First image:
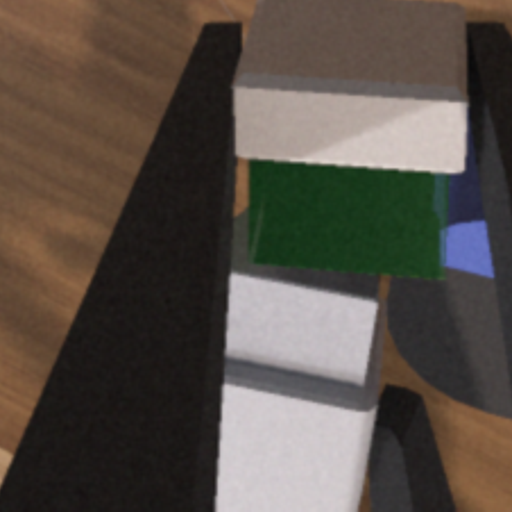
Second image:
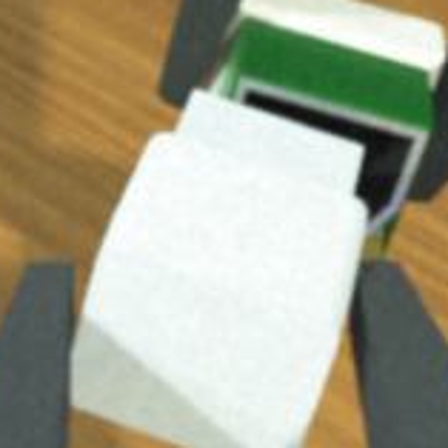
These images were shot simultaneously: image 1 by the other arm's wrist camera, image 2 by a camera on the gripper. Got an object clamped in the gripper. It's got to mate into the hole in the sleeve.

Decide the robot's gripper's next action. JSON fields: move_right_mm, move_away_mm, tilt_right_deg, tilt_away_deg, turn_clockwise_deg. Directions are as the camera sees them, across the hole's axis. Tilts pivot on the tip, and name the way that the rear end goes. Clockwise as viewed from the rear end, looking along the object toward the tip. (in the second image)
{"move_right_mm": 5.3, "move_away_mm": 1.0, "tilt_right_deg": 7, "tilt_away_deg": -1, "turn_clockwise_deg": 1}

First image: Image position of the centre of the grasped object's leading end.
(305, 241)

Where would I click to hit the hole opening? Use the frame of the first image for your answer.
(351, 223)

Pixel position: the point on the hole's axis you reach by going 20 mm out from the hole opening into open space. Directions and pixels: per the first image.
(348, 365)

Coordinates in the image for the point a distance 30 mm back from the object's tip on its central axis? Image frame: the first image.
(276, 437)

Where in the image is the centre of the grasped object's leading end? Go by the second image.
(261, 171)

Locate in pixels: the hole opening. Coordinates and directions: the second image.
(311, 168)

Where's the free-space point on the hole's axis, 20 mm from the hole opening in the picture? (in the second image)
(306, 275)

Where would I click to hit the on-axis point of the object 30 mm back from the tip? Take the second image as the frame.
(203, 342)

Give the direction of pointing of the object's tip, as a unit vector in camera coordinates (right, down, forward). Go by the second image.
[0.25, -0.35, 0.90]

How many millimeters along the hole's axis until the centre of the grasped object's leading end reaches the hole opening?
3 mm

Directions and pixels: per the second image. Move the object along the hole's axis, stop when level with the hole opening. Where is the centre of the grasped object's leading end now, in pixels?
(262, 156)

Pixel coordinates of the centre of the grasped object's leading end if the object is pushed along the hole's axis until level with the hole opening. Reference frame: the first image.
(305, 218)

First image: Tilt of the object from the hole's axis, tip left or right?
right

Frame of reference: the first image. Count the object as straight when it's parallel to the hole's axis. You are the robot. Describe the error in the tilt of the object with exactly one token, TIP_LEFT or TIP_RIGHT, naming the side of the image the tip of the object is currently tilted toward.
TIP_RIGHT
